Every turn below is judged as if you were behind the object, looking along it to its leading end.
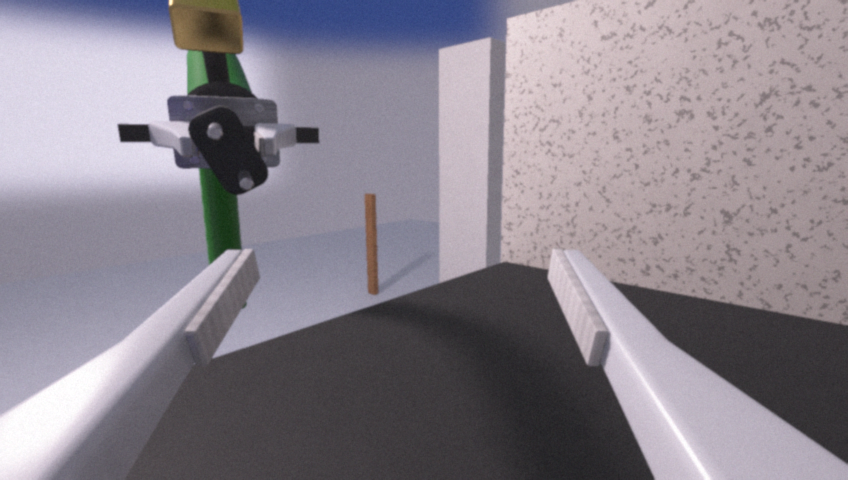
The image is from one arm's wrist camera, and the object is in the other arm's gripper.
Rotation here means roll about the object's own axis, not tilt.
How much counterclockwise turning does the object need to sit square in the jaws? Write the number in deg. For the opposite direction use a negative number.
+26

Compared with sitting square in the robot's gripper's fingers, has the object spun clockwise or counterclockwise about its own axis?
Clockwise
